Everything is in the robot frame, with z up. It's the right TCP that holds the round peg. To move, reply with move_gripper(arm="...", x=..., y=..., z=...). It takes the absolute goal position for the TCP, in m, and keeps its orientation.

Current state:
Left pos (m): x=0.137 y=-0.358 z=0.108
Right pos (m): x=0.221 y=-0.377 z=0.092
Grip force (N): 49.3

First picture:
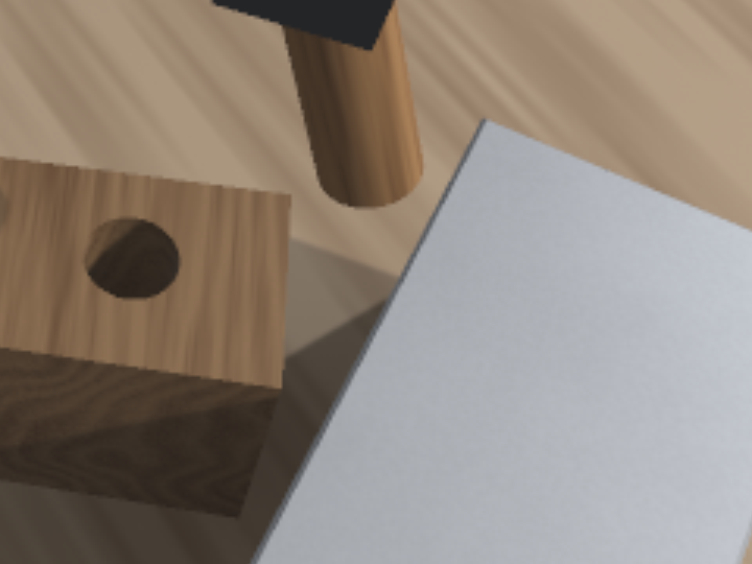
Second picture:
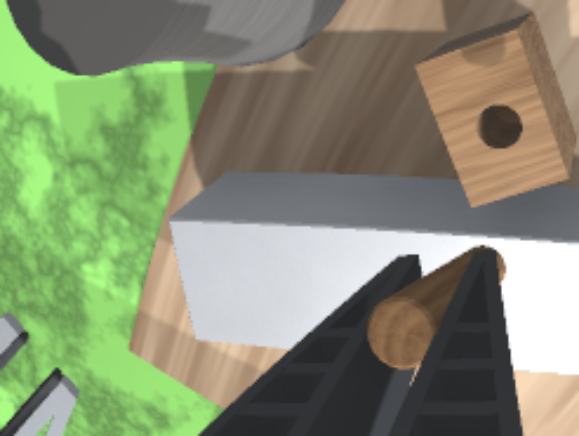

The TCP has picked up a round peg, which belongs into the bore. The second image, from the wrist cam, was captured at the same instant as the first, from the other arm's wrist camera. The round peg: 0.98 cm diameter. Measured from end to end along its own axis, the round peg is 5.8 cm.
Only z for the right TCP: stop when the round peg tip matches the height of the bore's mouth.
move_gripper(arm="right", x=0.221, y=-0.377, z=0.061)
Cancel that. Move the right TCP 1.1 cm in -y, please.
move_gripper(arm="right", x=0.221, y=-0.388, z=0.092)
